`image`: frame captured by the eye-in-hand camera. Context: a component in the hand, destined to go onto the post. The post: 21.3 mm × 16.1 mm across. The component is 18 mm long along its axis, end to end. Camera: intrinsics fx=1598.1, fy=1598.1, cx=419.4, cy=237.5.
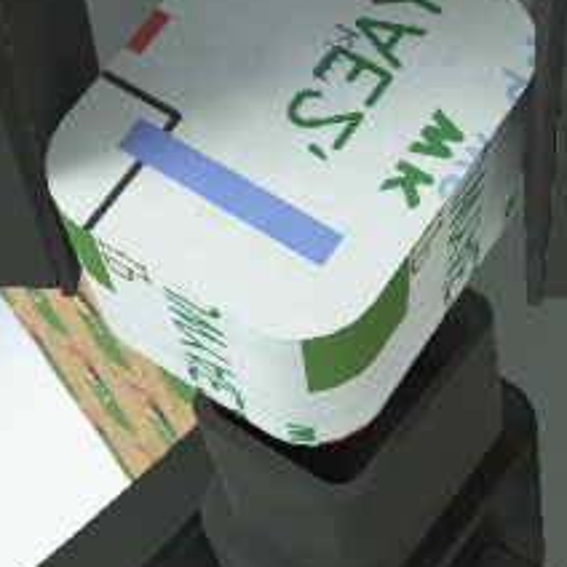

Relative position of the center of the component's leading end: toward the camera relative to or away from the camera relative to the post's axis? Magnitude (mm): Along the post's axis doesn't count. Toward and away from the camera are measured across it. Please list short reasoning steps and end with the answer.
Leading end at [313, 237], post at [344, 357]
Gap along the axis ≈ 16.8 mm
Pushed straight on, it lands at [342, 358]
Its miss has a component of 0.3 px toward the camera
Scale that way ≈ 10.93 px/mm
Offset = 0.3 / 10.93 = 0.0 mm
=> 0.0 mm
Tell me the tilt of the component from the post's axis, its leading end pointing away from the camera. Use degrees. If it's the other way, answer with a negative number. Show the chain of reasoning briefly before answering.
Leading end at [313, 237]
10 mm back along its center line: [305, 168]
If it were straight, that would be at [291, 149]
The difference has a component of 20.3 px toward the camera
At about 12.18 px/mm, that's 20.3 / 12.18 = 1.7 mm
Its back end leans asin(1.7 / 10) = 10° that way, so its leading end points away from the camera
=> 10
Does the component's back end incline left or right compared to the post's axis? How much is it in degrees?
3° right
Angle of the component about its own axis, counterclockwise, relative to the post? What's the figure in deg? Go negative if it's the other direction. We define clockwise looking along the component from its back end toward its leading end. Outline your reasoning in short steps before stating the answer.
Across its leading end, its midline runs from [185, 162] to [446, 314]
Matched to the post, that would run from [190, 157] to [441, 320]
So it's rolled about 3° counterclockwise
=> 3
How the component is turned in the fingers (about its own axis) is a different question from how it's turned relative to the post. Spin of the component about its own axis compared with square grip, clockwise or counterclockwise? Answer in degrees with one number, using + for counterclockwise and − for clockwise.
-31
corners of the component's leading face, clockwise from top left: [293, 28], [546, 167], [335, 476], [68, 309]
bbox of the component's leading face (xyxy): [68, 28, 546, 476]
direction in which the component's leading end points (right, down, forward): [-0.01, 0.44, 0.90]
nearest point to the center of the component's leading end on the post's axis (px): [314, 236]
